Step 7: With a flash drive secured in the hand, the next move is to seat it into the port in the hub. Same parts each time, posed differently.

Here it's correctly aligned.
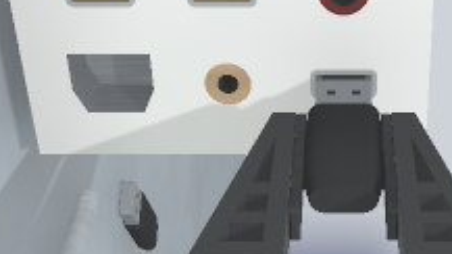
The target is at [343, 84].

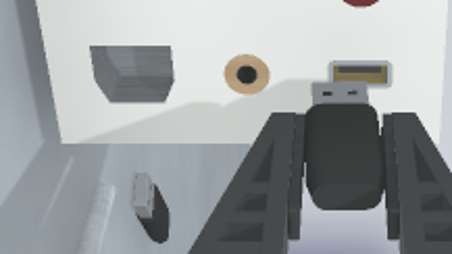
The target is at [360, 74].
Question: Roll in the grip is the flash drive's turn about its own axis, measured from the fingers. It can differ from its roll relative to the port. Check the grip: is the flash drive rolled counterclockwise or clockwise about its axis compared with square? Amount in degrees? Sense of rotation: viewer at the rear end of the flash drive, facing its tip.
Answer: 0°

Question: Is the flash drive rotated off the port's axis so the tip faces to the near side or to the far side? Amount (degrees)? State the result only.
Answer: Far side, 1°

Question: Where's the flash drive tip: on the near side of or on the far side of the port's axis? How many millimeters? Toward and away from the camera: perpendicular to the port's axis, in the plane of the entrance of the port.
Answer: Near side, 0.1 mm

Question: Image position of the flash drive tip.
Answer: [339, 90]

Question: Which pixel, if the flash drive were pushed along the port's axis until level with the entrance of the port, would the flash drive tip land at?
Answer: [339, 74]

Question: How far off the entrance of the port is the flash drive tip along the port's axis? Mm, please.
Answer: 7.3 mm

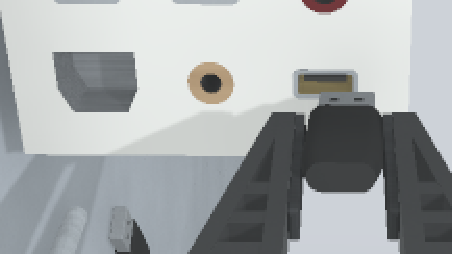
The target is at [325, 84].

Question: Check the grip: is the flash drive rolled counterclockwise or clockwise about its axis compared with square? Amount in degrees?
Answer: 0°

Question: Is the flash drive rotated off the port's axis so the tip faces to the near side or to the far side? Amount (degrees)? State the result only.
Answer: Far side, 5°

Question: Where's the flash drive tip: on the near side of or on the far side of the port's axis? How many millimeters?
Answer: Far side, 1.9 mm

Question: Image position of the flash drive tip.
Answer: [347, 100]

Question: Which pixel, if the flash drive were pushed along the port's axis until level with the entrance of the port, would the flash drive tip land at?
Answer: [347, 92]

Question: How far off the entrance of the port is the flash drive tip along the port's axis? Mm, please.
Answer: 4.2 mm

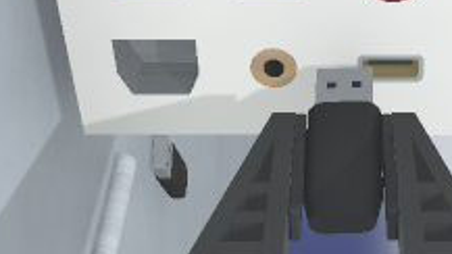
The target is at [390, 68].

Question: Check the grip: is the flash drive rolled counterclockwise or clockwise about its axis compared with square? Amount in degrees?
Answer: Counterclockwise, 4°

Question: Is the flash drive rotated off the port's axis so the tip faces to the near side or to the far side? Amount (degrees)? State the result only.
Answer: Near side, 7°

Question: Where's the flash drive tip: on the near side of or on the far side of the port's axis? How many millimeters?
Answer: Near side, 0.6 mm

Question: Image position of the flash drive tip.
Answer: [345, 75]

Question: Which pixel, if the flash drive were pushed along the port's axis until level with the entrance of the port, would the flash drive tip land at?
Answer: [345, 67]

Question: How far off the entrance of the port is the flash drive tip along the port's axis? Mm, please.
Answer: 2.9 mm
